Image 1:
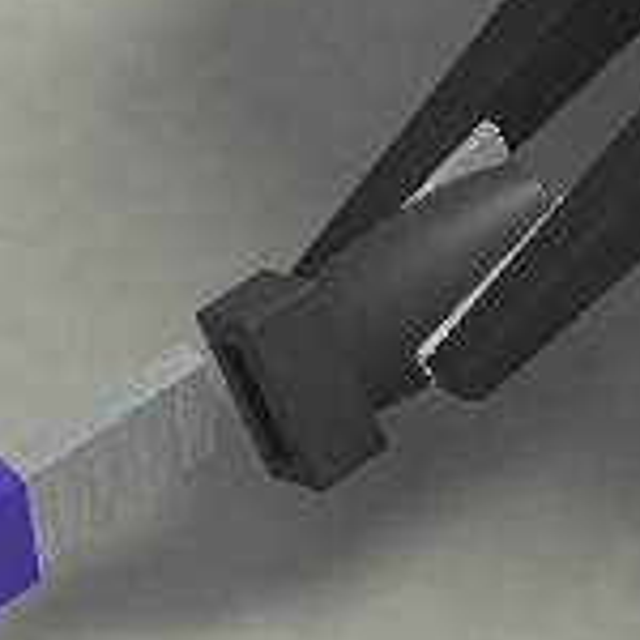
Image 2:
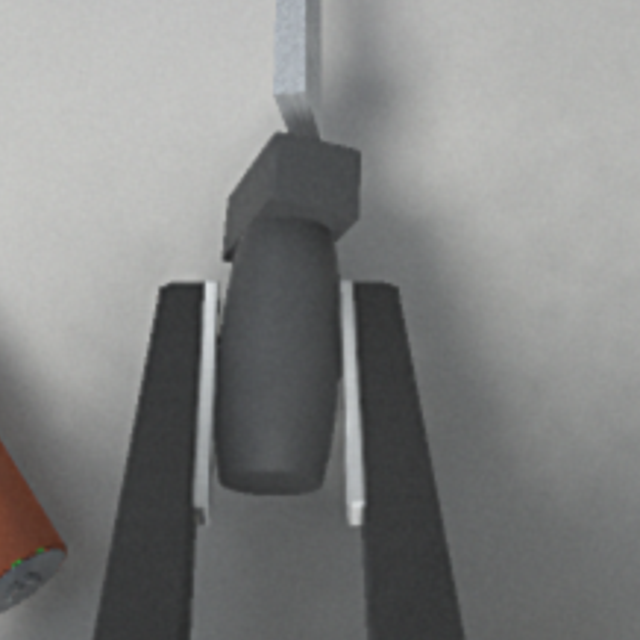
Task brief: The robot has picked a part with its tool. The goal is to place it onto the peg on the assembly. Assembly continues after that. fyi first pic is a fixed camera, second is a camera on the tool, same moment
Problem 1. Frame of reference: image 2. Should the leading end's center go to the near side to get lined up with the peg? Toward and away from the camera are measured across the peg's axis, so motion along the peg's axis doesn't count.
yes
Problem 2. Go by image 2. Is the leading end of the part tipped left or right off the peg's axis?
right
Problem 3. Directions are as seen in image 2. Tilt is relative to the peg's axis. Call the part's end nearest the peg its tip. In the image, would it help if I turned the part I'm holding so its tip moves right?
No
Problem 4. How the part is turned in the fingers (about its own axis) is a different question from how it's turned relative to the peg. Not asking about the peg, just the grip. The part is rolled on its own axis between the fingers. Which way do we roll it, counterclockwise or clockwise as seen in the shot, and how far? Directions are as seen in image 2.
Counterclockwise, 19°
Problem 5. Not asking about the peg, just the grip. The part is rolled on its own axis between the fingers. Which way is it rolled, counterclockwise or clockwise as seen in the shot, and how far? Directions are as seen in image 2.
Clockwise, 19°
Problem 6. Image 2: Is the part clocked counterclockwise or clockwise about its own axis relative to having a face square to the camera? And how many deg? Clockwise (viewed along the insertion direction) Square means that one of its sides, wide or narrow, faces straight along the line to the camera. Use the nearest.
18° clockwise
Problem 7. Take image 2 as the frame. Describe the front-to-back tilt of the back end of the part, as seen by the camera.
Leaning toward the camera
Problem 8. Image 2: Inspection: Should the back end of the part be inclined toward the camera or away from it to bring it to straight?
The back end should be inclined 2° away from the camera.
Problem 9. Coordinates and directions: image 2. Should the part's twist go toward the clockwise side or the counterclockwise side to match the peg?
counterclockwise
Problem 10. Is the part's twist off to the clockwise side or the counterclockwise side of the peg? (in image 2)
clockwise
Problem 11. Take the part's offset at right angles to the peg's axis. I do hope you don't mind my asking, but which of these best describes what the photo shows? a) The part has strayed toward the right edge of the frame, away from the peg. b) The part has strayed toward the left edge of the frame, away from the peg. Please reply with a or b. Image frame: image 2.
b
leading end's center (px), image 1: [256, 403]
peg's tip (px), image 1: [200, 395]
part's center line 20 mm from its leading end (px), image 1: [396, 311]
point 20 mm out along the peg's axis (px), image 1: [338, 304]
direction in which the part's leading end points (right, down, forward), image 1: [-0.77, 0.50, -0.40]
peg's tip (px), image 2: [298, 118]
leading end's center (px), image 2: [291, 175]
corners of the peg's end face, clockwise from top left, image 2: [273, 94], [304, 91], [321, 140], [292, 143]
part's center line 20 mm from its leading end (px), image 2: [281, 315]
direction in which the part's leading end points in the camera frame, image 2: [0.07, -0.87, 0.50]
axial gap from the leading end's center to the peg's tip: 6.2 mm
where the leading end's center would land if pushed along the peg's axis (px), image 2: [292, 134]
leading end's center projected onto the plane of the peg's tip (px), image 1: [213, 432]
